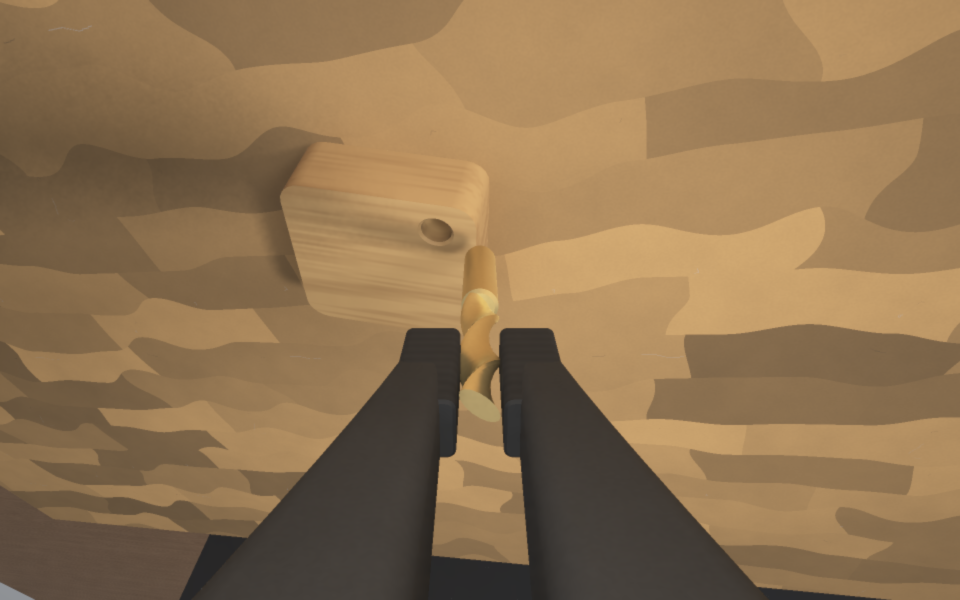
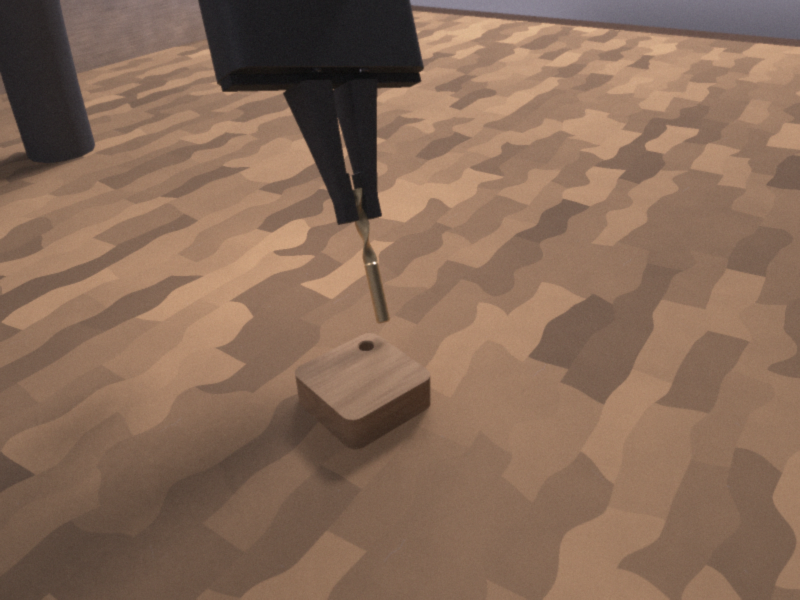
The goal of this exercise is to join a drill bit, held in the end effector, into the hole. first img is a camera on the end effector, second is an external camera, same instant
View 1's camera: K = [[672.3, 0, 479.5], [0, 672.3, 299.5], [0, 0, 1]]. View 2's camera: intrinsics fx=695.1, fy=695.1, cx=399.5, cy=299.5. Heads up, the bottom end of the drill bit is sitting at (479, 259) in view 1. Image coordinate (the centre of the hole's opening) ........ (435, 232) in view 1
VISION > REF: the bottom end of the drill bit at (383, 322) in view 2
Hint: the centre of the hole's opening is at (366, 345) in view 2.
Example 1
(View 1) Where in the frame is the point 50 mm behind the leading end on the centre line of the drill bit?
(479, 331)

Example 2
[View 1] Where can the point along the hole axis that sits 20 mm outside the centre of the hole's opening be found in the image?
(418, 282)

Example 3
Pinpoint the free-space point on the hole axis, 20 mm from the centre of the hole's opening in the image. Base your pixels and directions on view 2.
(364, 318)

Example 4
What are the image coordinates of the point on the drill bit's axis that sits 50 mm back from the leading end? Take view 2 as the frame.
(365, 240)

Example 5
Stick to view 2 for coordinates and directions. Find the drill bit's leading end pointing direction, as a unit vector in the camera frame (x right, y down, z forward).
[0.21, 0.97, 0.07]

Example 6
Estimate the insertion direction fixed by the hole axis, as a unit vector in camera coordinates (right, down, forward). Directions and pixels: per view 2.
[0.04, 0.84, 0.54]

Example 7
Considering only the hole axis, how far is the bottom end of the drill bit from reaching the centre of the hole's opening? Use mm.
9 mm

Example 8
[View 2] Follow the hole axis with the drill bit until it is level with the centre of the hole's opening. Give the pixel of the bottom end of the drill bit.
(384, 334)

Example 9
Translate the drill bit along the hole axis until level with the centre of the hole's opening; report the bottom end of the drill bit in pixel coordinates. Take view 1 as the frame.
(486, 236)

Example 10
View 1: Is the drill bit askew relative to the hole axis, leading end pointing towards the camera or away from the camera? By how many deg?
Away, 30 degrees

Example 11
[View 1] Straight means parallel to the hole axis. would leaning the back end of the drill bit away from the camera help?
yes

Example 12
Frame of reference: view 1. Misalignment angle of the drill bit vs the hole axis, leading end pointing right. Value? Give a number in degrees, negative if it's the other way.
-3

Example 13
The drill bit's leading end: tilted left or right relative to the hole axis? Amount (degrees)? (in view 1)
Left, 3 degrees

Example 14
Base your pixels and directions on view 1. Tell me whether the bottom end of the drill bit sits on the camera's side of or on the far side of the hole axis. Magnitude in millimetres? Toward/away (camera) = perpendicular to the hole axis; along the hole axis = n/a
Camera's side, 5 mm

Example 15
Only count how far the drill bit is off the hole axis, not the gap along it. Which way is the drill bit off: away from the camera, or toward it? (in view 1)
toward

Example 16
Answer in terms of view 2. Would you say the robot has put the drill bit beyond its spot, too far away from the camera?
Yes

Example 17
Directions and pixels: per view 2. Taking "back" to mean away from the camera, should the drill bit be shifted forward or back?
forward
